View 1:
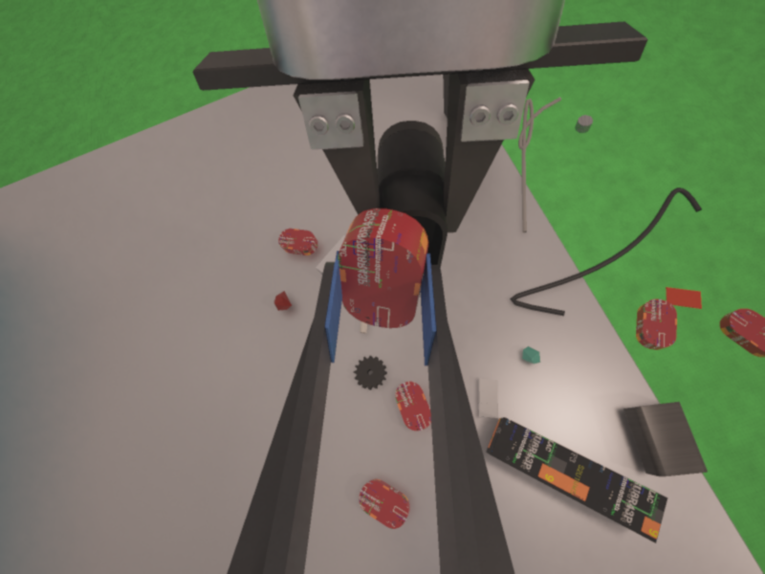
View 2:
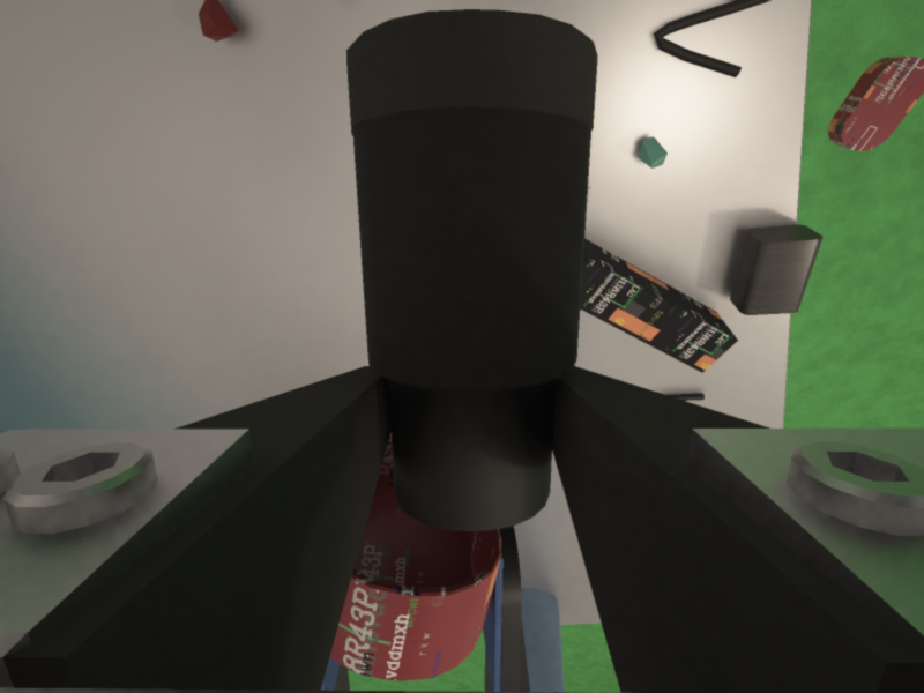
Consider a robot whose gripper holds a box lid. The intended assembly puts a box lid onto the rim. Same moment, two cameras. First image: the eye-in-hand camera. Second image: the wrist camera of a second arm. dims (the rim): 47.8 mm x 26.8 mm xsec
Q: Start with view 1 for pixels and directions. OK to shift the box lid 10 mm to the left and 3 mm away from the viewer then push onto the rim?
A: No. That move goes the wrong way. Tilt the box lid's rear end 11.4° to the right, pivoting on its leading end. Move the box lid 10 mm to the right and 3 mm away from the viewer. Then push it straight on.
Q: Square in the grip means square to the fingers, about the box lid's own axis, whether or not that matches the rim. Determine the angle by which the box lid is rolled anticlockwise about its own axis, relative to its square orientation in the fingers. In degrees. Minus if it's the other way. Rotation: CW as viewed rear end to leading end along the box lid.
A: 0.0
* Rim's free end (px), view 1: (411, 255)
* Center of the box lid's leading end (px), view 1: (387, 259)
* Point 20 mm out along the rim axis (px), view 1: (412, 291)
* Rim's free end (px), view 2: (466, 451)
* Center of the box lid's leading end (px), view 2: (415, 486)
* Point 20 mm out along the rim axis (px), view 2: (466, 536)
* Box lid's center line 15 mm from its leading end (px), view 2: (403, 550)
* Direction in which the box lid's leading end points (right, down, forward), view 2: [0.19, -0.95, -0.25]
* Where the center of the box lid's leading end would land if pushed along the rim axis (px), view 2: (414, 460)
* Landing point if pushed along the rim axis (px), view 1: (387, 249)
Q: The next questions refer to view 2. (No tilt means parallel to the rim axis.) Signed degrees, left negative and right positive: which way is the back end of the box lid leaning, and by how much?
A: -11.4°
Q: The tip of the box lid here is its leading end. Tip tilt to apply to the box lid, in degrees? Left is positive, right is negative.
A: +11.4°
